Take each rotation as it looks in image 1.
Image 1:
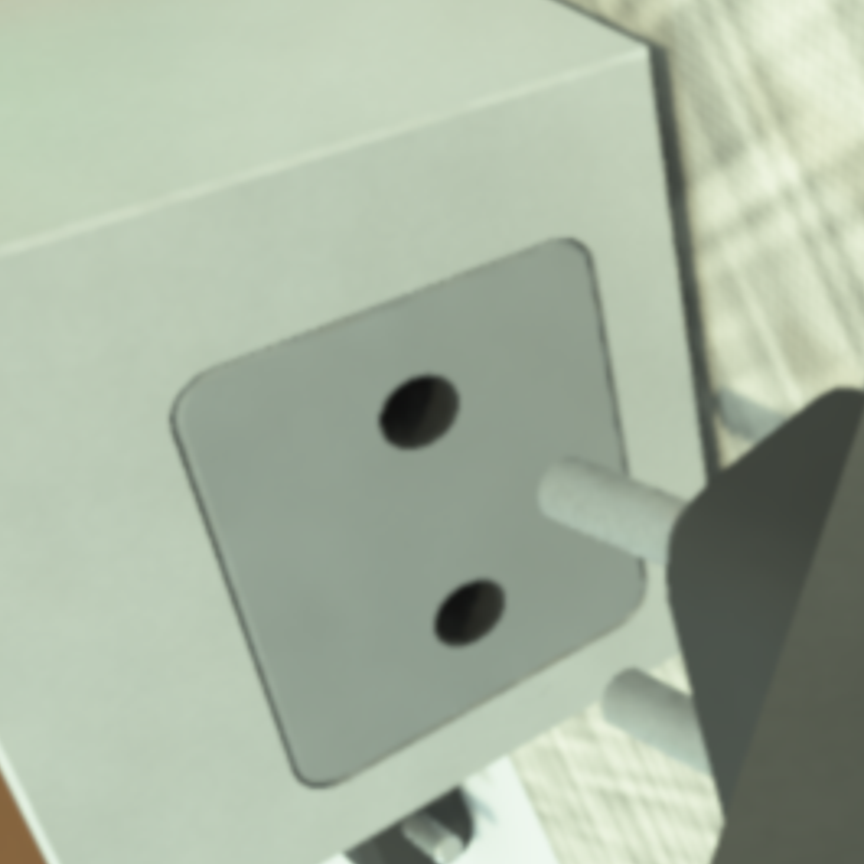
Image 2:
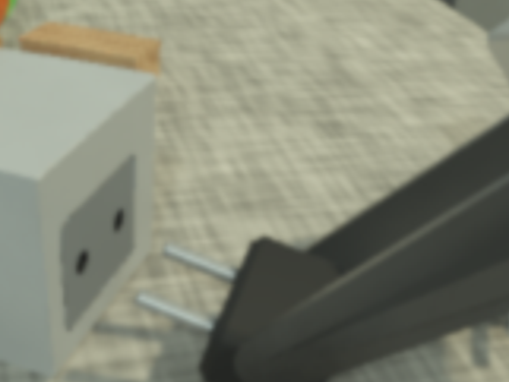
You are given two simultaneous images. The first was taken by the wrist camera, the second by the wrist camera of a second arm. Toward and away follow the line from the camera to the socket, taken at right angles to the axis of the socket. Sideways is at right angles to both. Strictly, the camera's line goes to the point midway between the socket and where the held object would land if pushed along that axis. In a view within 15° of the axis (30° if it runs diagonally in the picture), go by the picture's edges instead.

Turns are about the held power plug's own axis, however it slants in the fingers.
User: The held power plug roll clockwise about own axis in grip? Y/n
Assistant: no
